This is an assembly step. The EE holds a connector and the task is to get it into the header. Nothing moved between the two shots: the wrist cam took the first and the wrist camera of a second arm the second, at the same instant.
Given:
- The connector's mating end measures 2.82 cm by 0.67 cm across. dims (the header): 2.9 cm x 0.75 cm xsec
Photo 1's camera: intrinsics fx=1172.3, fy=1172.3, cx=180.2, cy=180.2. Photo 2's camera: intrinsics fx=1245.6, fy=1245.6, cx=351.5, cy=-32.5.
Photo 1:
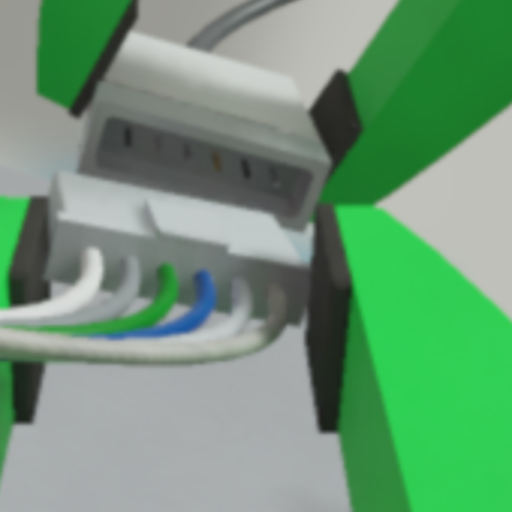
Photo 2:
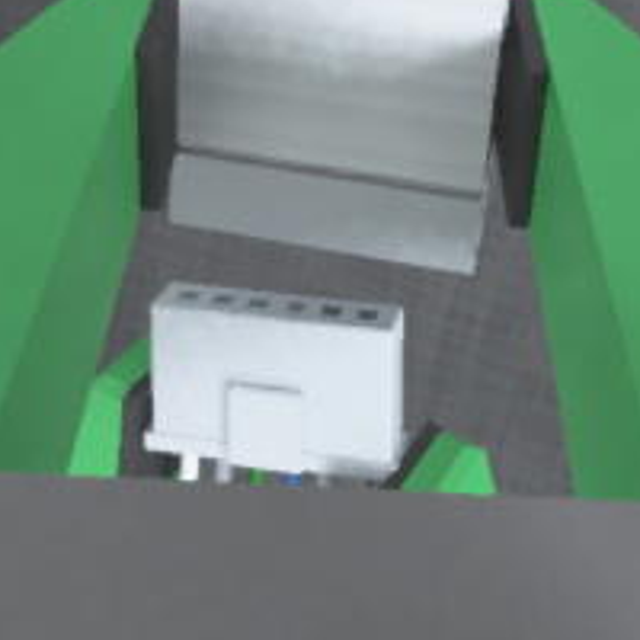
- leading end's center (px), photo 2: (276, 305)

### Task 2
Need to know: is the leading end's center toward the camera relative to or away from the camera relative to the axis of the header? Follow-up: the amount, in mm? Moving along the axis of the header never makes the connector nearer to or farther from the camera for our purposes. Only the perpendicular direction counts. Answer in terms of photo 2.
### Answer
away, 4.2 mm

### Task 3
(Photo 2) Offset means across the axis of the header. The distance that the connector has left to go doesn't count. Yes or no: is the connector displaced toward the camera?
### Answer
No

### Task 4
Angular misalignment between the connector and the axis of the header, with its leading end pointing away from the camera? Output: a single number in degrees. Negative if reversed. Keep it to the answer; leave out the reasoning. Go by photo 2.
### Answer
6

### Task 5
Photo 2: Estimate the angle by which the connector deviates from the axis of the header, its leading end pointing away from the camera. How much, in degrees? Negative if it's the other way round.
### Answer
6
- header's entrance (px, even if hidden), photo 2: (329, 224)
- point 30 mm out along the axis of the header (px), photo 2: (309, 460)
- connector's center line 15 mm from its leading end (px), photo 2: (276, 426)
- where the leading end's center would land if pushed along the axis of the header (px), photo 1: (155, 178)
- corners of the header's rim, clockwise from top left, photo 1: (107, 114), (315, 171), (297, 220), (91, 165)
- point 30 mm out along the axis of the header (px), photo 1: (224, 271)
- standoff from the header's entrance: 12.8 mm

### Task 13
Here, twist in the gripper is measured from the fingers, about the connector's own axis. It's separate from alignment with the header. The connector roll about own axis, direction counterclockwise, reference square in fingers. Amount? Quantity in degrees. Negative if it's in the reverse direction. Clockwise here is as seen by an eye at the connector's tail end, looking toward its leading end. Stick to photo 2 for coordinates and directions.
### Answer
-14
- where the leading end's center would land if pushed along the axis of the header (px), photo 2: (283, 203)
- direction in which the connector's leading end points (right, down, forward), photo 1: [-0.17, -0.32, 0.93]
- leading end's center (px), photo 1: (159, 217)
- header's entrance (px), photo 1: (204, 168)
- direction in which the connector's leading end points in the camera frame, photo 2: [0.01, -0.98, -0.17]

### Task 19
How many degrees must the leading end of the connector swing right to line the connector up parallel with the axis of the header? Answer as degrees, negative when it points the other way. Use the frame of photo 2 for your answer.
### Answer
4

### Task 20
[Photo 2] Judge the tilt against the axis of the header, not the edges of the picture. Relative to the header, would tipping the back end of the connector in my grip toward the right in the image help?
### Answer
No
